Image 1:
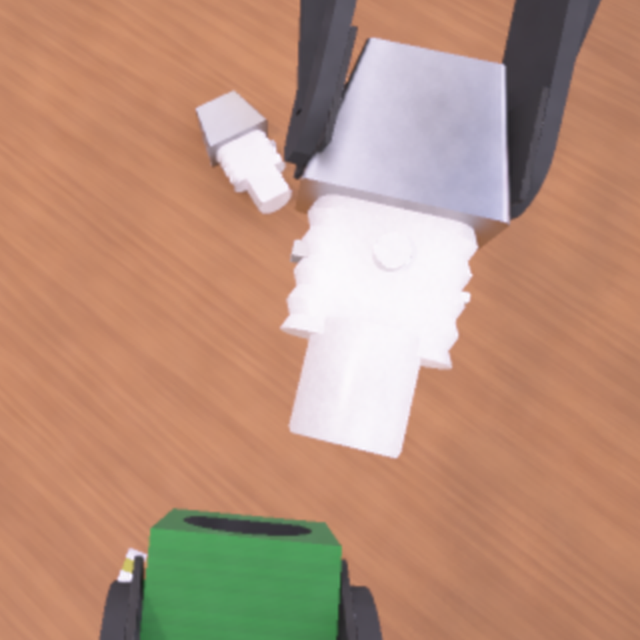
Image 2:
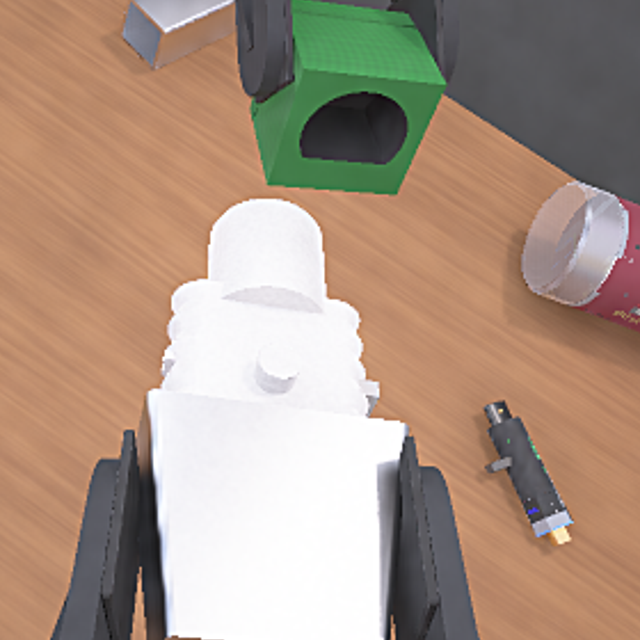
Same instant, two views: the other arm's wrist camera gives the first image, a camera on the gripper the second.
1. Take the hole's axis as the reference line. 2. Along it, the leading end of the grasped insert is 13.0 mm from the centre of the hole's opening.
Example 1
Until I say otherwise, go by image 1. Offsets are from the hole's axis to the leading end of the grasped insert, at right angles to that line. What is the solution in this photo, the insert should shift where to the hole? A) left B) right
A
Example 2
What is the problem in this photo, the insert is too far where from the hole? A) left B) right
B
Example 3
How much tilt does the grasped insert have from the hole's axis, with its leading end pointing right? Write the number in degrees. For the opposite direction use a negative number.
-9
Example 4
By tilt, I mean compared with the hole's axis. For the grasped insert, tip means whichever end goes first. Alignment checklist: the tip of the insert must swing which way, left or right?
right
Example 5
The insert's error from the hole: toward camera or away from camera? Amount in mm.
Away from camera, 14.2 mm.
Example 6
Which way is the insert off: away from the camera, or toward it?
away
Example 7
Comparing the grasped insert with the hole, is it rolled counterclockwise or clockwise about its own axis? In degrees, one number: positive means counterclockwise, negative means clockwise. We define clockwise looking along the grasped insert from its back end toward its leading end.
1
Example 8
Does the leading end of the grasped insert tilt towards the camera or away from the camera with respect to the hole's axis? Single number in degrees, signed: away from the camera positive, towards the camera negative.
0
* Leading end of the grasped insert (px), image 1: (342,444)
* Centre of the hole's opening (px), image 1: (247,524)
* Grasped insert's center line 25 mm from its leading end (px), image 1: (374,302)
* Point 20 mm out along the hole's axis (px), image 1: (257,391)
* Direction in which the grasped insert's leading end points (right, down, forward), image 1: [-0.24, 0.97, -0.10]
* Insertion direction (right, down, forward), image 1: [-0.08, 0.99, -0.12]
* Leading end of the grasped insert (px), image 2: (265,238)
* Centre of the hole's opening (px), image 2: (353,137)
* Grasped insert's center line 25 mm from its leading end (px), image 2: (266,355)
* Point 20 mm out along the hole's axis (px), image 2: (382,216)
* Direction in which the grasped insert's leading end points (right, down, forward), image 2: [0.01, -0.66, 0.75]
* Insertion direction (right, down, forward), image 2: [-0.14, -0.69, 0.71]
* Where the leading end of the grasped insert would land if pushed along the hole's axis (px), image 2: (255,187)
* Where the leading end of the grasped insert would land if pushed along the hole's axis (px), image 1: (337,523)
